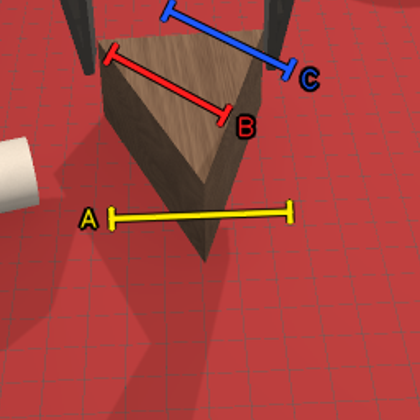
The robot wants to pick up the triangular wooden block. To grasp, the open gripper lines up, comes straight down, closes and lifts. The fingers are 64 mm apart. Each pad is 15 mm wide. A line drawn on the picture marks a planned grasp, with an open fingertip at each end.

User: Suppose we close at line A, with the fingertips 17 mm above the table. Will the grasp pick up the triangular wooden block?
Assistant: Yes
